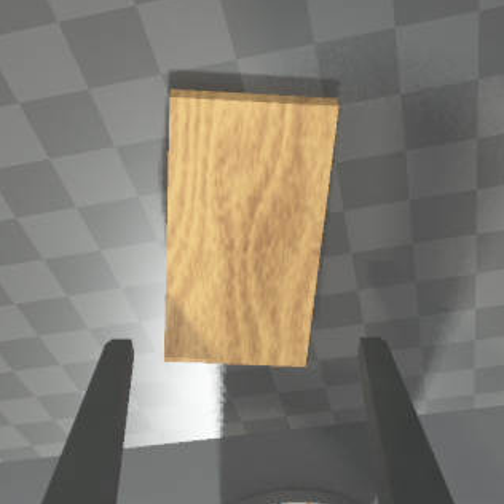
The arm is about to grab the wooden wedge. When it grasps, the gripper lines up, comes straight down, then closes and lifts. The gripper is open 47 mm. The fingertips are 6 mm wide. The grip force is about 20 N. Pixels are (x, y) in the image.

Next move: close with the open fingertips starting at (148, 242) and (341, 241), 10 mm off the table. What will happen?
It's held firmly, and lifts cleanly.
